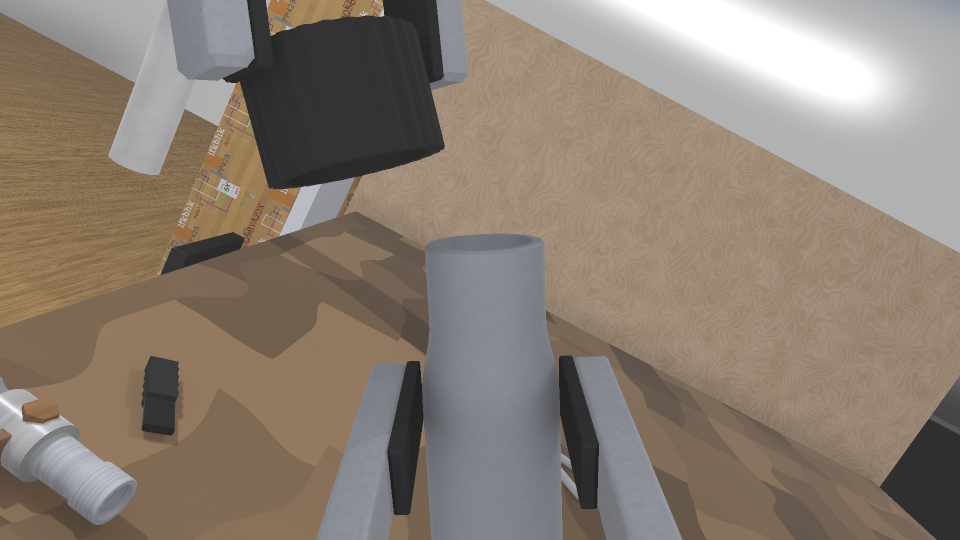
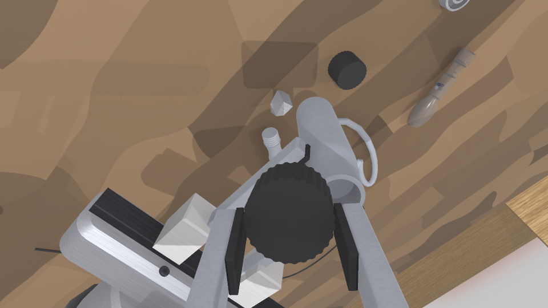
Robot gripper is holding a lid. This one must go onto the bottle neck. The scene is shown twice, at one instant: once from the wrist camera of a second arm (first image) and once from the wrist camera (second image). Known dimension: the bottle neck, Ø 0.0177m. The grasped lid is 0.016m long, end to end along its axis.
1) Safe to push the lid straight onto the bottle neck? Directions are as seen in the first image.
Not yet. Tilt the lid's tail end 11 degrees right and 6 degrees towards the camera, pivoting on its leading end. Shift the lid 0.0170 m right and 0.0049 m away from the camera. Then push it straight on.
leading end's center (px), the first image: (358, 168)
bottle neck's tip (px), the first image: (484, 241)
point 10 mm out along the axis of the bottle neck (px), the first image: (481, 173)
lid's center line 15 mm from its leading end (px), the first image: (330, 57)
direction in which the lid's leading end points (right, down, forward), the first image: [0.24, 0.97, 0.09]
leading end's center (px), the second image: (291, 200)
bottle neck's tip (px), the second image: (339, 198)
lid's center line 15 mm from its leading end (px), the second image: (288, 220)
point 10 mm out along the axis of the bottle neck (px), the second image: (344, 215)
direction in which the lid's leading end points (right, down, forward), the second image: [0.10, -0.22, 0.97]
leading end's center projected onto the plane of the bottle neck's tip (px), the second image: (290, 181)
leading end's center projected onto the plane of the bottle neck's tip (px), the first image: (365, 253)
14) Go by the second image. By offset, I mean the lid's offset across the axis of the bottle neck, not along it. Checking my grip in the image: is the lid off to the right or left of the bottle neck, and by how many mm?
Left, 15.0 mm
